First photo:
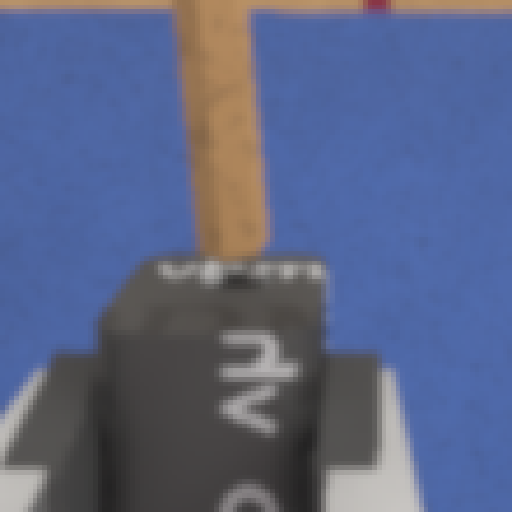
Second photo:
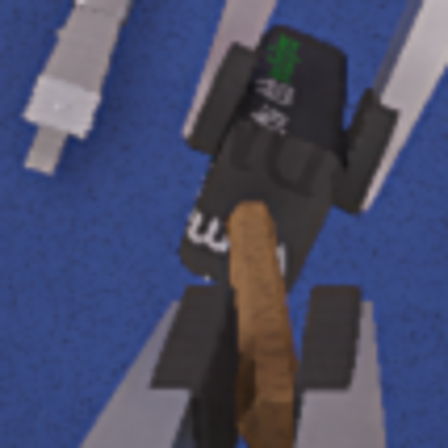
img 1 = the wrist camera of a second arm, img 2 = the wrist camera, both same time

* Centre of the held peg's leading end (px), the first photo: (234, 249)
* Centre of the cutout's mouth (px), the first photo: (238, 278)
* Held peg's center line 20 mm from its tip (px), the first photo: (216, 67)
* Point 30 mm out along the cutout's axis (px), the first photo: (237, 5)
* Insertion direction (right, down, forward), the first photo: [0.00, 1.00, 0.04]
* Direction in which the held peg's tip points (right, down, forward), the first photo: [0.07, 0.98, 0.20]
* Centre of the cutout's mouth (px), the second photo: (245, 228)
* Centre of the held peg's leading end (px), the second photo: (250, 221)
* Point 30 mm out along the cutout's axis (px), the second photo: (224, 313)
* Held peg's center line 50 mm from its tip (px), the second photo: (263, 337)
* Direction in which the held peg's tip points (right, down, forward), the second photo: [-0.14, -0.09, 0.99]
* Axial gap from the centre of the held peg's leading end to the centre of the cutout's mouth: 0.42 cm
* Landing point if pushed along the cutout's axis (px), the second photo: (253, 211)
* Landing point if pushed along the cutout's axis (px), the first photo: (234, 287)
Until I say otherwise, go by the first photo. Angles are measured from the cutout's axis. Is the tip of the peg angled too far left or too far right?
Too far right
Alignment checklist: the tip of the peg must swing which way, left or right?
left
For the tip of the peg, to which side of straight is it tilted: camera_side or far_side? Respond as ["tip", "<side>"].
["tip", "far_side"]
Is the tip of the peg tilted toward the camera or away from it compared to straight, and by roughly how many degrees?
Away from the camera, 9°
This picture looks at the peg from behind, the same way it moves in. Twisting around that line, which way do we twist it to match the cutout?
Clockwise.
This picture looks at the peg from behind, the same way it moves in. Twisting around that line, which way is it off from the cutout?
Counterclockwise.
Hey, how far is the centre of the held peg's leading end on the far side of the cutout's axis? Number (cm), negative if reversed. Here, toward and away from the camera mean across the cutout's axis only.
-0.35
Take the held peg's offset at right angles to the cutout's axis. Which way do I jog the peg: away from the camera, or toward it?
away
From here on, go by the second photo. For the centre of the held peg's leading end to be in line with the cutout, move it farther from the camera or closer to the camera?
Farther
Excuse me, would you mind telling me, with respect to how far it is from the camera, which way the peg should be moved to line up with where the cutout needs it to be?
Farther from the camera
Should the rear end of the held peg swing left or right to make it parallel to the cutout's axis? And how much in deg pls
Left, 6°
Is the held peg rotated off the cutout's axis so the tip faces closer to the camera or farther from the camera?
Farther
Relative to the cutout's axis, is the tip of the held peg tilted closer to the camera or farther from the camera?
Farther
